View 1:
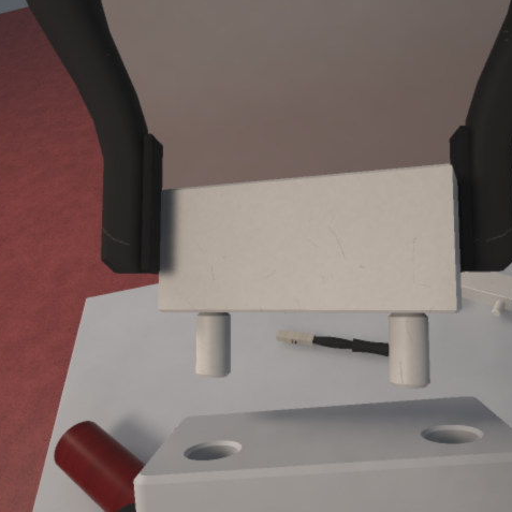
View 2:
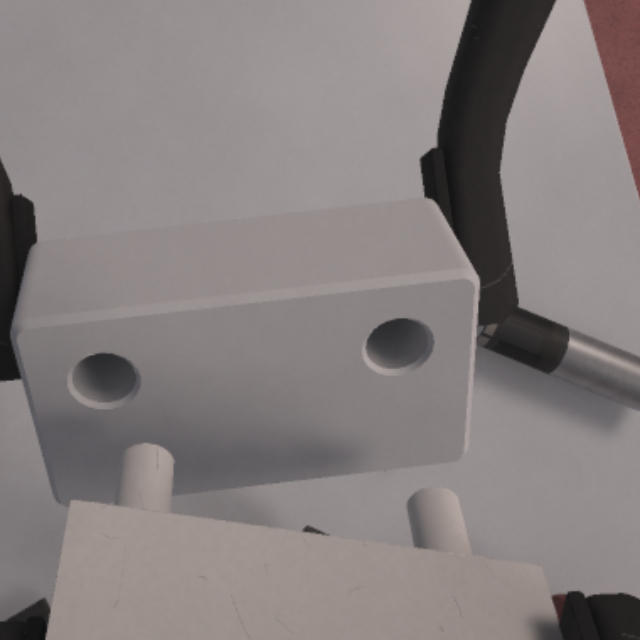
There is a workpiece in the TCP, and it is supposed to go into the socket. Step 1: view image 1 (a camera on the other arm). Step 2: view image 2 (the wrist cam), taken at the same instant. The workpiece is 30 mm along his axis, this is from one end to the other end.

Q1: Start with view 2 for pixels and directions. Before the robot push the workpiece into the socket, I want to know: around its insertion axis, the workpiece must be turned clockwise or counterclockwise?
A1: Counterclockwise
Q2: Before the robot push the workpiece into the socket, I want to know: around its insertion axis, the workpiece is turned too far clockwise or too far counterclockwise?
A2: Too far clockwise
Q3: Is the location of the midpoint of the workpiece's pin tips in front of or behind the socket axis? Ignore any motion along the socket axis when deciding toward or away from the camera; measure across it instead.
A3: behind
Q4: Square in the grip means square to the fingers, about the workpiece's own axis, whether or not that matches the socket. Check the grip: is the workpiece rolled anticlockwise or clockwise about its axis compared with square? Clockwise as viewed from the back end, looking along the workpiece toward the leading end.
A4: clockwise
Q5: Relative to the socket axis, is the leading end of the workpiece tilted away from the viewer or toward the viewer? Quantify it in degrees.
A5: toward, 4.4°
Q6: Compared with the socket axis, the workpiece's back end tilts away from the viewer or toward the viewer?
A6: away
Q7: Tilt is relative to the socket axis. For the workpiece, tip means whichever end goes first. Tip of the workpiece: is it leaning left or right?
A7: Right.
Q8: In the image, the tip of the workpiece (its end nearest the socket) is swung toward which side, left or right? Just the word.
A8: right
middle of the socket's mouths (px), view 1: (330, 442)
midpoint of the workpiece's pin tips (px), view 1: (304, 380)
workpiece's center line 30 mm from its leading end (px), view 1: (303, 187)
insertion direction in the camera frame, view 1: [0.09, 1.00, -0.02]
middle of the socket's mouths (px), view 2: (251, 364)
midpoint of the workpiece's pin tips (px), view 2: (292, 478)
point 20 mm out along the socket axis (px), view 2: (273, 511)
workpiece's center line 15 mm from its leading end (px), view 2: (301, 609)
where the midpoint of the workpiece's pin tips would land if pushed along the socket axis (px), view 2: (285, 440)
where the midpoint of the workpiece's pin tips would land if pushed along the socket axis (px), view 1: (308, 419)
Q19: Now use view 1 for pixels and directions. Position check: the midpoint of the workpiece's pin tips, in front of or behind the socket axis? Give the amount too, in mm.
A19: behind, 12 mm
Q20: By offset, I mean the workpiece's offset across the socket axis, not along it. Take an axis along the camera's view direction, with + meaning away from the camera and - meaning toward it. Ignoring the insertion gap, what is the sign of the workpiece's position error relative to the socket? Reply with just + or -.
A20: +
